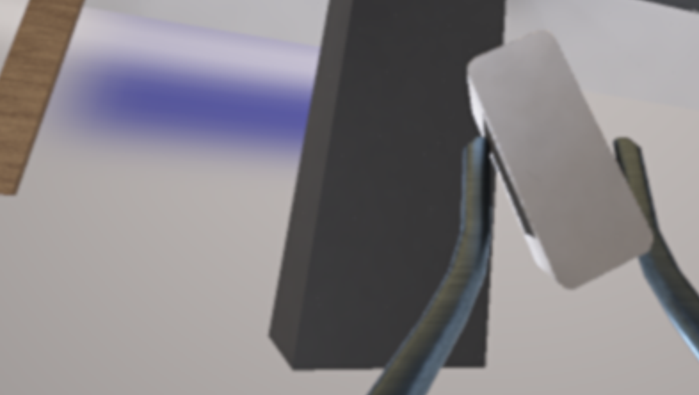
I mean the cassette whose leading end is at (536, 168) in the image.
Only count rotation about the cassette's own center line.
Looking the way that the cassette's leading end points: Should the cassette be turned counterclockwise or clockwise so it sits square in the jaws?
clockwise
